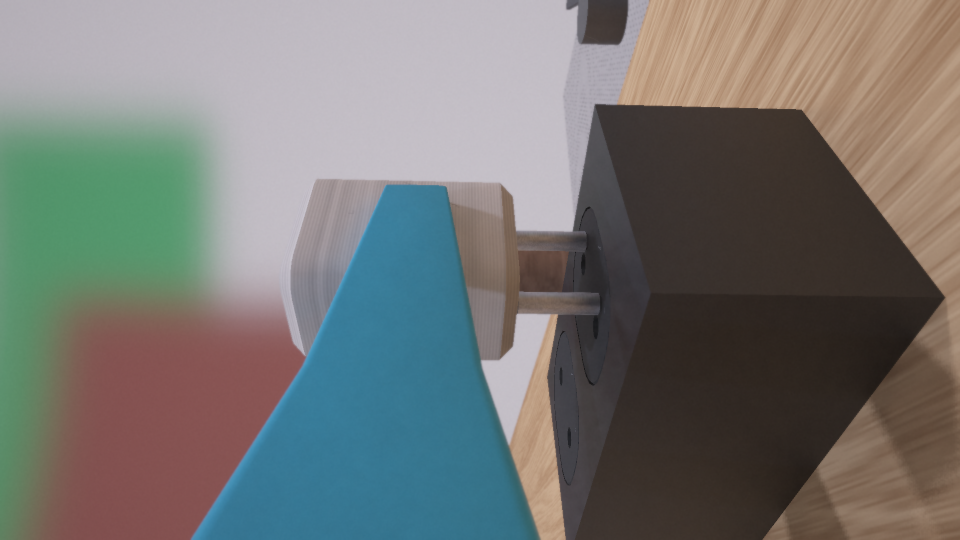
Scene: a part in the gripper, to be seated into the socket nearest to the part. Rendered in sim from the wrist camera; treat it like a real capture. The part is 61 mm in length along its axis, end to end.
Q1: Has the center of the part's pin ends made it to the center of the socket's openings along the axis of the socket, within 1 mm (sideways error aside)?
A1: yes

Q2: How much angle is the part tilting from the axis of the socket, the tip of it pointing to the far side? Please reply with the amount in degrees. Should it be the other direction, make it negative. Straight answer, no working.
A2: 0

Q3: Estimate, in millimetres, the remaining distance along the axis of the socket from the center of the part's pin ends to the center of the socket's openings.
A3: 0.2 mm

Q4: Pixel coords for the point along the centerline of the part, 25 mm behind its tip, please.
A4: (473, 269)

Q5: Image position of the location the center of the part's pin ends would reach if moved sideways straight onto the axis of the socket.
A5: (588, 293)

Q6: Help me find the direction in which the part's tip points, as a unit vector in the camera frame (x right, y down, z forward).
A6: [1.00, 0.02, 0.04]

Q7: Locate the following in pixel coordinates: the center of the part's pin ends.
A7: (593, 271)

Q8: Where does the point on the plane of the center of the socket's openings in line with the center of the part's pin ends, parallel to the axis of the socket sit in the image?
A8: (594, 271)

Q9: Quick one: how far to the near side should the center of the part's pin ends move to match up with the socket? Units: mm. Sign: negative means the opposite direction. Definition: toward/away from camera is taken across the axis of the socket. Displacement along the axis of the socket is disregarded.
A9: -4.6

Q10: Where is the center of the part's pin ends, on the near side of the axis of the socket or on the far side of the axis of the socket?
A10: near side
